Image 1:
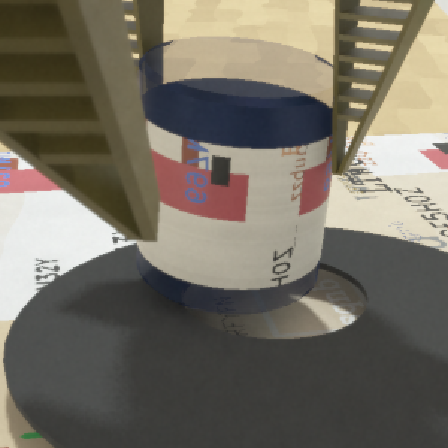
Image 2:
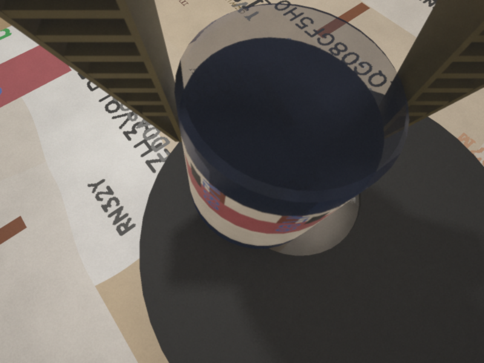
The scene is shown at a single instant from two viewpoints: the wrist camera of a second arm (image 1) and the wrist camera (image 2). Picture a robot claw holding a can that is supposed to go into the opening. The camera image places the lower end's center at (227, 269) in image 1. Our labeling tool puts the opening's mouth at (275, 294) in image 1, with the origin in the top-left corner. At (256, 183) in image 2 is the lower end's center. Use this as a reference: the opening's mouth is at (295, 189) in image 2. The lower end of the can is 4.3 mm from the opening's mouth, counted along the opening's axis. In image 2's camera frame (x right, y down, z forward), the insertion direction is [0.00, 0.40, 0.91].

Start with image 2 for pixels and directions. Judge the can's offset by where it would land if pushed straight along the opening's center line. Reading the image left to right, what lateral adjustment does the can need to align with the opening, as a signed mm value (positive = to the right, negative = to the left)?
+18.4 mm

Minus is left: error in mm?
-18.4 mm

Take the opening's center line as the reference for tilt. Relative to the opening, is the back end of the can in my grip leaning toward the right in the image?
Yes

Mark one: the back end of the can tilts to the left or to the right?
right

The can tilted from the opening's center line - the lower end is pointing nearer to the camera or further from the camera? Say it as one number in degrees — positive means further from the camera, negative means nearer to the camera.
1
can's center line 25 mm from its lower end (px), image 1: (232, 202)
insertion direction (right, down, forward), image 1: [-0.03, 0.86, 0.50]
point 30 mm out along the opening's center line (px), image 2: (307, 160)
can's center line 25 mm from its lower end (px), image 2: (266, 160)
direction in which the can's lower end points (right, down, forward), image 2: [-0.10, 0.37, 0.93]
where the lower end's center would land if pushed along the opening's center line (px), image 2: (256, 186)
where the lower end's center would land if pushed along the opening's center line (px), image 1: (227, 280)

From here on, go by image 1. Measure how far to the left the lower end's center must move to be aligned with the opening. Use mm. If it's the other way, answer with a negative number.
-16.1

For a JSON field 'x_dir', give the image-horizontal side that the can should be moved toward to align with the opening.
right
